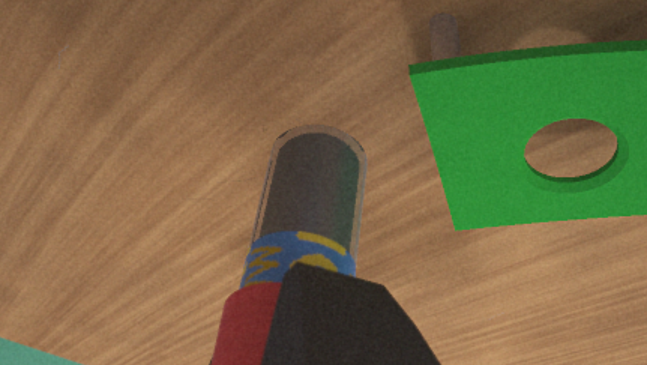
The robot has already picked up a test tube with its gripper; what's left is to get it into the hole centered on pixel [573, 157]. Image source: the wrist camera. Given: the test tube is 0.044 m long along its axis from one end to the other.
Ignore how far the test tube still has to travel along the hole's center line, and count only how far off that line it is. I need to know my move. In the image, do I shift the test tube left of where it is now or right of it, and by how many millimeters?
Right of it, 42.5 mm
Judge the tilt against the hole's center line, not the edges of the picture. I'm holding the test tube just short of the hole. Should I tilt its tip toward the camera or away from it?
Toward the camera.
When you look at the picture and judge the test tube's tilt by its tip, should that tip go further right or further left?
The tip should go further left.
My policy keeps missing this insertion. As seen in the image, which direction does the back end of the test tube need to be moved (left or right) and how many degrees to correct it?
Right, 3 degrees
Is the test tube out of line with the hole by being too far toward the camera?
Yes
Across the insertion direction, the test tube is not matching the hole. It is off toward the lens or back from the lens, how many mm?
Toward the lens, 11.1 mm.
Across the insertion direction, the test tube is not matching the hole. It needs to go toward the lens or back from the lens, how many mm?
Back from the lens, 11.1 mm.
